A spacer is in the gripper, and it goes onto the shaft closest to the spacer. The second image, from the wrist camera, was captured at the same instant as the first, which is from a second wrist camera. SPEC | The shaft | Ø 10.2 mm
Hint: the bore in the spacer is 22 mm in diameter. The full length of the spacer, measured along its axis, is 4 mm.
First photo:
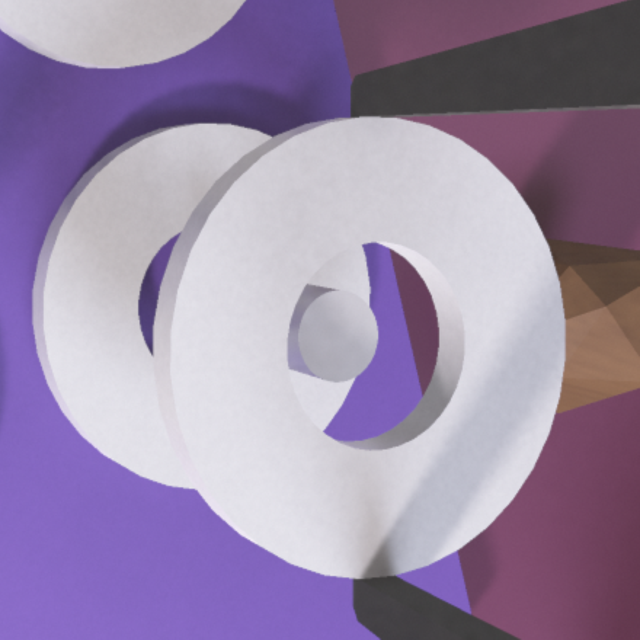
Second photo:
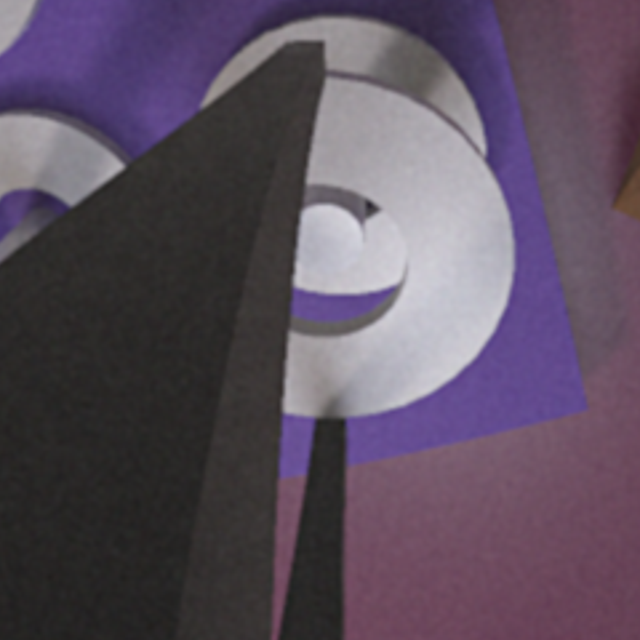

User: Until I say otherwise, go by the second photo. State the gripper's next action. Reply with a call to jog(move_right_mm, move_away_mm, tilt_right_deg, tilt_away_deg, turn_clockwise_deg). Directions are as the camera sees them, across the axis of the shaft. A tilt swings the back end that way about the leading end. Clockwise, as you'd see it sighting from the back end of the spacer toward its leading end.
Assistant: jog(0.0, 0.0, 0, 0, 0)
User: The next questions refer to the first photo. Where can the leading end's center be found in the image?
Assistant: (354, 340)
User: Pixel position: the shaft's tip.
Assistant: (338, 336)
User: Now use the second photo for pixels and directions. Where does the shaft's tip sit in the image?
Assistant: (325, 240)
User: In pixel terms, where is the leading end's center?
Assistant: (323, 249)
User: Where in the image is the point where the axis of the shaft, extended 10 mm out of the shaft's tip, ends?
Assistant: (319, 275)
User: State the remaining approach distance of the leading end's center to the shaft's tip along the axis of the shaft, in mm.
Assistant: 2.9 mm
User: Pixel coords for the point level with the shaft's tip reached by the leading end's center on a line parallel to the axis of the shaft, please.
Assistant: (325, 240)
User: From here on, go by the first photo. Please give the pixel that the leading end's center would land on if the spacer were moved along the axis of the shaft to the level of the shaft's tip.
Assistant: (338, 336)
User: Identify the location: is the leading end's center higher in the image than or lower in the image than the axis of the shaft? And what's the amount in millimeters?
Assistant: 0.0 mm
